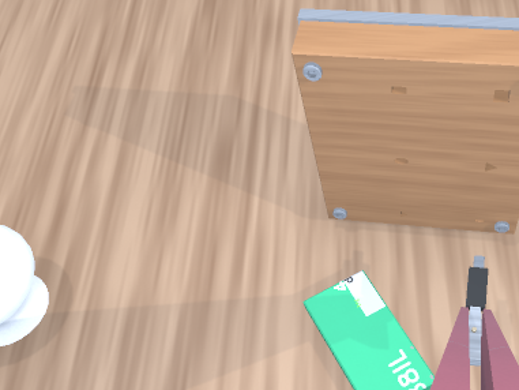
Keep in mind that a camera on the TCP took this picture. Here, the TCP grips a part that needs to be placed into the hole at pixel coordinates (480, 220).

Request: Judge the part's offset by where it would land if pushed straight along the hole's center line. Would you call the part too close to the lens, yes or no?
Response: Yes
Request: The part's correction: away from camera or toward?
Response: Away from the camera.
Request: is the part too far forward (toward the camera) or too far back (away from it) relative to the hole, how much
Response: too far forward, 16.8 mm
